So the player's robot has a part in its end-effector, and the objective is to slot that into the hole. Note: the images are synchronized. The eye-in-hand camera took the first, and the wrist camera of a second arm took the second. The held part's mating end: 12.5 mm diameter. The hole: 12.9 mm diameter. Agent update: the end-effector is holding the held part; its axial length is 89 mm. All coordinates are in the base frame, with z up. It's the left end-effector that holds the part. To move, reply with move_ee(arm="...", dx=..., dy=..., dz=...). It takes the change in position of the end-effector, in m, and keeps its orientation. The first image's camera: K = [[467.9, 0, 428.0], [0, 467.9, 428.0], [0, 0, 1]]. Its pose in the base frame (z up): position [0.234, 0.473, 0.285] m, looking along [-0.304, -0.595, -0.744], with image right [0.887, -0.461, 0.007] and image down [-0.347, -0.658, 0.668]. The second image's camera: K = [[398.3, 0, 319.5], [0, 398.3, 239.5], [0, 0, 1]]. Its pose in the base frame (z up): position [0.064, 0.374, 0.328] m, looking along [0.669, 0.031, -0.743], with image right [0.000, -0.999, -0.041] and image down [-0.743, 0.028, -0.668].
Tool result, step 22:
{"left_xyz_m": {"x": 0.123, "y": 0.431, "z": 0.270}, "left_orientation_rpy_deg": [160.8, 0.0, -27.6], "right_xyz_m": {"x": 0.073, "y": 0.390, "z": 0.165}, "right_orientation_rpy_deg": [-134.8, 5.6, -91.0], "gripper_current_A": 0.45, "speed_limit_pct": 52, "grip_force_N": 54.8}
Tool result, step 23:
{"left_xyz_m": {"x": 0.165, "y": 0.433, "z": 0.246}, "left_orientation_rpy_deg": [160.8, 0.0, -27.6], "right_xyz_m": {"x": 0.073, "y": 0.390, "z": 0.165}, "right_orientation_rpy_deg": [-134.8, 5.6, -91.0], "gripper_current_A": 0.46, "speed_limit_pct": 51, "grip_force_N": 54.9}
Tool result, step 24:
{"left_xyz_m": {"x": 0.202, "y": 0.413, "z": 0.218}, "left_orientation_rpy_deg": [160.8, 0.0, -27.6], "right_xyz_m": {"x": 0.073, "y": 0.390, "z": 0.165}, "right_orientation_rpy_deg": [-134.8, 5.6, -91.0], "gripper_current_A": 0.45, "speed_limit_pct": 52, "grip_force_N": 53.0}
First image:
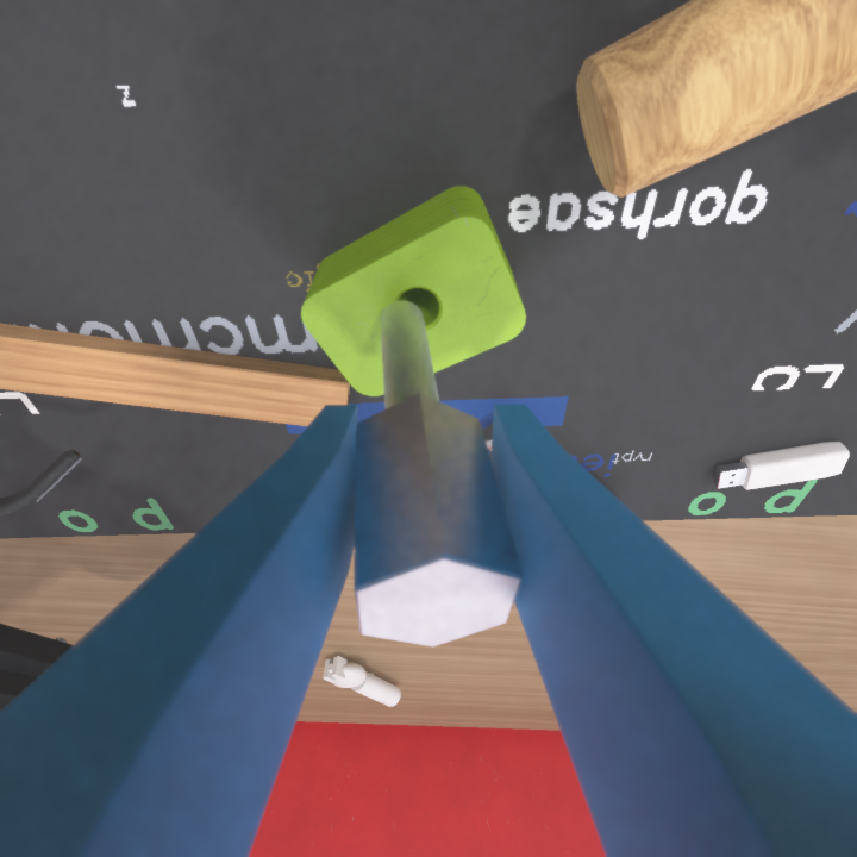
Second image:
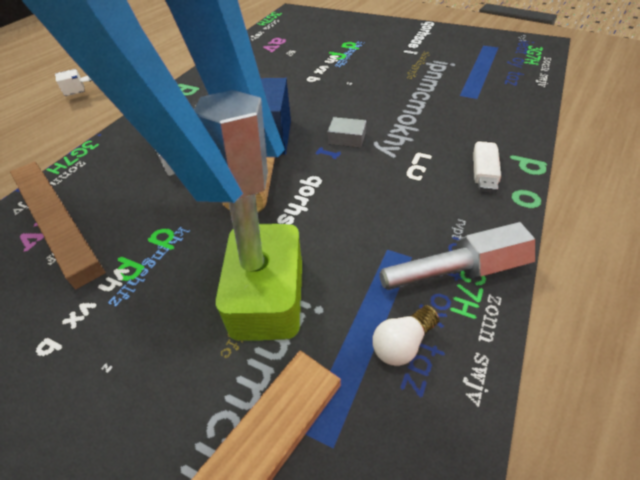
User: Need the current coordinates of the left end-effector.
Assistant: {"x": 0.202, "y": 0.413, "z": 0.218}
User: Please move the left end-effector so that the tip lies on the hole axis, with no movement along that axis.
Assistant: move_ee(arm="left", dx=0.005, dy=-0.001, dz=0.000)
